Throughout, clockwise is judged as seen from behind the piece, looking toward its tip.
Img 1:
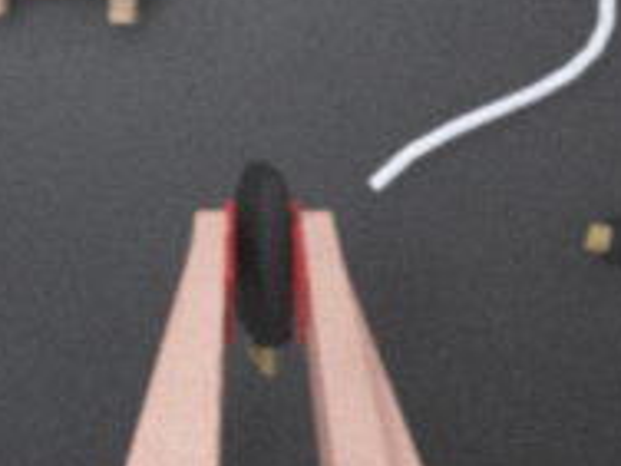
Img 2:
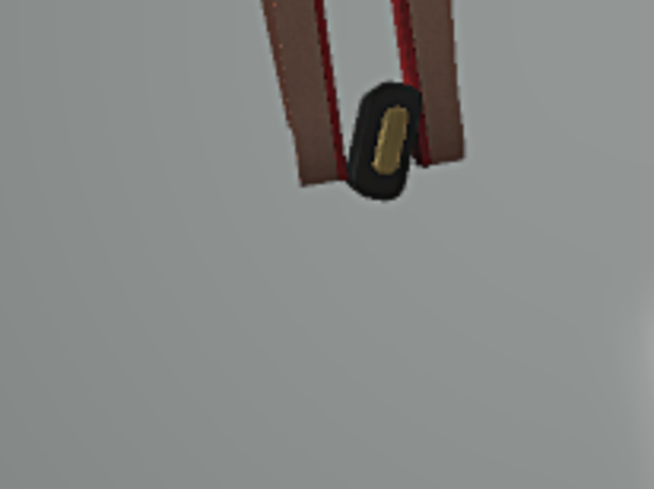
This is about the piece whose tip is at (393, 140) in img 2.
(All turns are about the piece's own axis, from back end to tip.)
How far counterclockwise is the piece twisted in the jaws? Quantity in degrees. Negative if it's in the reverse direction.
20
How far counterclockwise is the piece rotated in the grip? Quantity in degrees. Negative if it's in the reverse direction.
20
